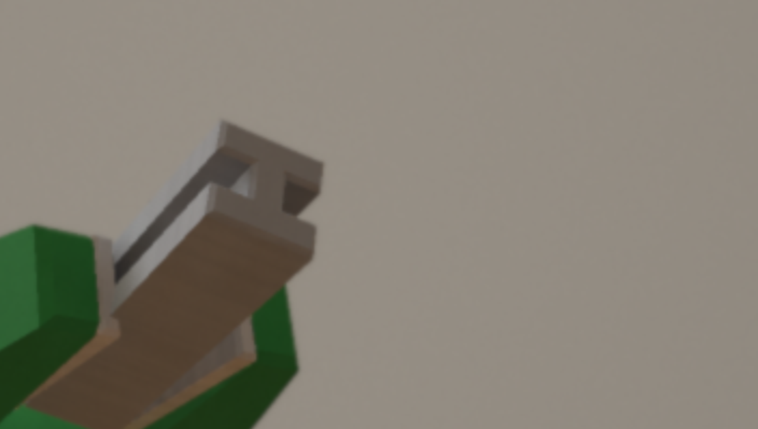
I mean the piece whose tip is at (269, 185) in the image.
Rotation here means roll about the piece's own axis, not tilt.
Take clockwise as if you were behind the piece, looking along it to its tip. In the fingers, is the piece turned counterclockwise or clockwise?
counterclockwise
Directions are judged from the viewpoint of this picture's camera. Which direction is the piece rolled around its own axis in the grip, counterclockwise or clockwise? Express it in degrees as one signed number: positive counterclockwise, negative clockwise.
-16
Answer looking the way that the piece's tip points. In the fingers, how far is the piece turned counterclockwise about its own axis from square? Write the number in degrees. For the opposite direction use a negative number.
16
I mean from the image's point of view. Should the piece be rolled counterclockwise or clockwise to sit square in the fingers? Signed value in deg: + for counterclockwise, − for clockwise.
16
